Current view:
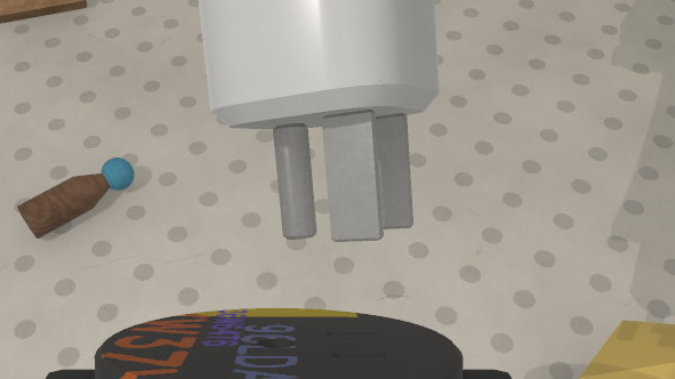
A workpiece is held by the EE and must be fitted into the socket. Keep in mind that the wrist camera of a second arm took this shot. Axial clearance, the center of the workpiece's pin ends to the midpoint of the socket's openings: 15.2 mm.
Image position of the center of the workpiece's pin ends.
(339, 236)

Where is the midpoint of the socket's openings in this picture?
(318, 343)

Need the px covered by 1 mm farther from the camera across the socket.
1.7

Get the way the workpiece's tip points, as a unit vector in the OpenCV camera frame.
[0.10, 0.98, 0.17]

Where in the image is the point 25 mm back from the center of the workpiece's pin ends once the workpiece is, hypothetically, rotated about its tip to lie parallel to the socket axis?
(342, 43)

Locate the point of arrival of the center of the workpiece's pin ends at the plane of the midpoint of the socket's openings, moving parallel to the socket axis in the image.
(337, 345)

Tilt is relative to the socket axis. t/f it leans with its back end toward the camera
true

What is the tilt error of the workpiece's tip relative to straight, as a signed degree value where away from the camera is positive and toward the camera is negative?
+2°

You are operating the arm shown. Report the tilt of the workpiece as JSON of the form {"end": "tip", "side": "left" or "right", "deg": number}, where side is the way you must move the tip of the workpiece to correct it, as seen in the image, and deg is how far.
{"end": "tip", "side": "left", "deg": 6}

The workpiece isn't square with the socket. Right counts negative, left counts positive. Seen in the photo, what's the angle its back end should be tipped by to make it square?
-6°

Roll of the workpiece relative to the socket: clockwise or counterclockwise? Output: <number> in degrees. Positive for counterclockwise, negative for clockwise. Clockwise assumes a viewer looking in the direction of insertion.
-28

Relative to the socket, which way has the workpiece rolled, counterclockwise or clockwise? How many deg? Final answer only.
clockwise, 28°

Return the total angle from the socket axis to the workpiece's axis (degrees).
6°
